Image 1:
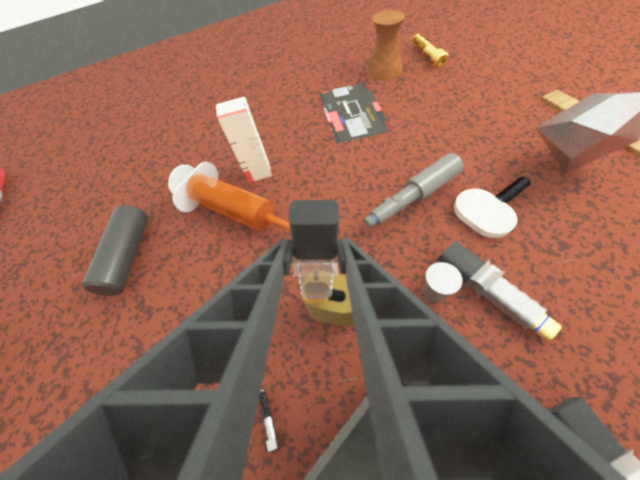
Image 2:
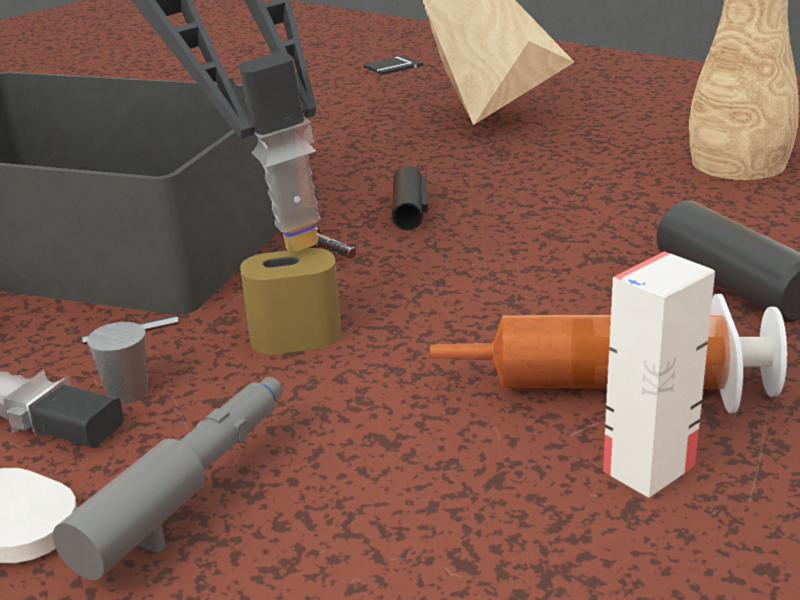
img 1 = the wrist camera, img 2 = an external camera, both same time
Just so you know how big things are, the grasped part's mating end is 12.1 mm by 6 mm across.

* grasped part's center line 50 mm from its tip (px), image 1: (315, 246)
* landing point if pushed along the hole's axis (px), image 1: (317, 299)
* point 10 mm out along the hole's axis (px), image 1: (333, 288)
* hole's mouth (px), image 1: (334, 295)
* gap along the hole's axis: 3 mm
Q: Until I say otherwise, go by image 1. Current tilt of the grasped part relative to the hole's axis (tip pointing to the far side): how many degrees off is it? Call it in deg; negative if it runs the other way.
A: -2.6
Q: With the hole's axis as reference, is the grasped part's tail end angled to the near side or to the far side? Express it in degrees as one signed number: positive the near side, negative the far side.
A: -2.6
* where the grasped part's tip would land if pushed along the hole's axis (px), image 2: (303, 253)
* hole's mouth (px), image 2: (280, 261)
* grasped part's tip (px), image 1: (316, 297)
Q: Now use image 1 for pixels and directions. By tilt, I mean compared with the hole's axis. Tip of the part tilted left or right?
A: Left
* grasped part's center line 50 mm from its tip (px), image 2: (277, 119)
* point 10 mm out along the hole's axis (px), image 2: (278, 236)
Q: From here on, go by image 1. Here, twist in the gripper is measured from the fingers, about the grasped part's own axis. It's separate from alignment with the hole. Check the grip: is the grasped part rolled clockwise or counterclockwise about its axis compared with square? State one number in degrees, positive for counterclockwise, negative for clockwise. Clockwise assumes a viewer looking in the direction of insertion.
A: 0.0
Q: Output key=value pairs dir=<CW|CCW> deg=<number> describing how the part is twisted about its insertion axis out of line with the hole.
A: dir=CCW deg=15.0
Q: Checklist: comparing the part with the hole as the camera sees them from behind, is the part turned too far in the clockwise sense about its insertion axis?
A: No
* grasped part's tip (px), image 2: (302, 245)
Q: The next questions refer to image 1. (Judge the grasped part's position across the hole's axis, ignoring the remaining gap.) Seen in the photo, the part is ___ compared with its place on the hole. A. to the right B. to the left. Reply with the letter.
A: B
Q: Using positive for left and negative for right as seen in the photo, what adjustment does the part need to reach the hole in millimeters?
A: -10 mm
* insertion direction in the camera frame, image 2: [0.05, 0.88, 0.47]
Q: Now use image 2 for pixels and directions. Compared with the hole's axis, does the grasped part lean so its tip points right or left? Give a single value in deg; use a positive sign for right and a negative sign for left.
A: 4.9
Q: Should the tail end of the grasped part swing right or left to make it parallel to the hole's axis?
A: right
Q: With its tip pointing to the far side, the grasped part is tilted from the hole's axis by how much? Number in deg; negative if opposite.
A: 6.0
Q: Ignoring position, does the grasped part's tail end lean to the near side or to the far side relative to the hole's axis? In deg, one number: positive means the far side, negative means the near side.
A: -6.0
